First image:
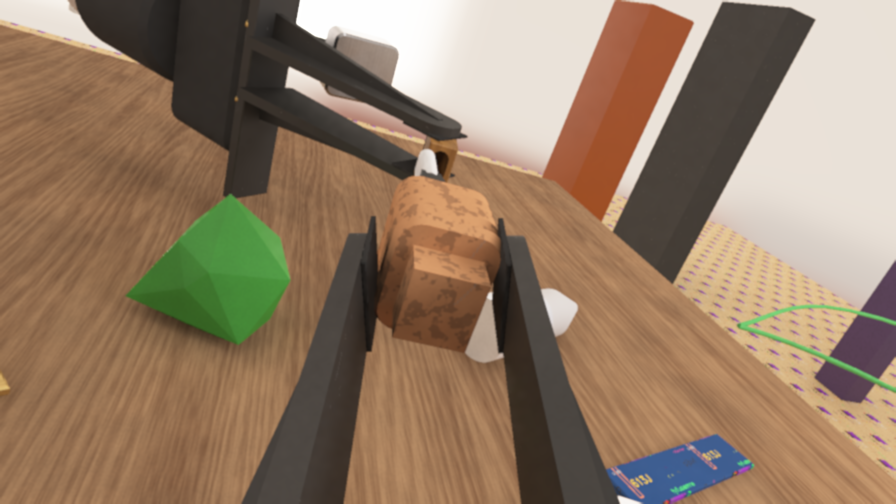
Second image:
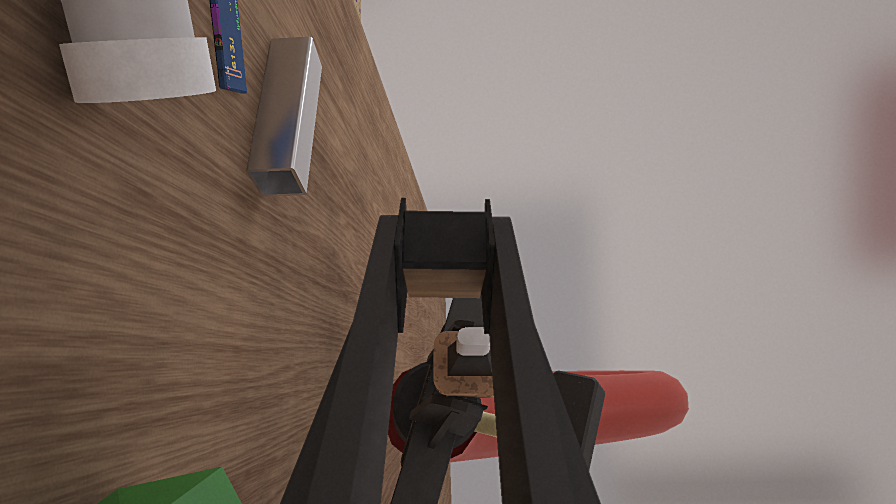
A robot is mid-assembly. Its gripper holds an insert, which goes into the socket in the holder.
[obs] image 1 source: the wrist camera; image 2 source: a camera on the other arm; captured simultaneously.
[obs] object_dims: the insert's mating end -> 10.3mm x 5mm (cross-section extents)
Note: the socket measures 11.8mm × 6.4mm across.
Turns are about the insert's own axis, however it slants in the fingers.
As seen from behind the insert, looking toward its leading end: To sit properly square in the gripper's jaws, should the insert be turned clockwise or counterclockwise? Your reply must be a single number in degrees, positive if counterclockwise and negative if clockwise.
16.2
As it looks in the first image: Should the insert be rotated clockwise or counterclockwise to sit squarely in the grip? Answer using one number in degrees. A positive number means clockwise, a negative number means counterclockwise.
-16.2
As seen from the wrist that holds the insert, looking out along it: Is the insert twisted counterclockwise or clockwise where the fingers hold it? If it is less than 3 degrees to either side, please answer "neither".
clockwise
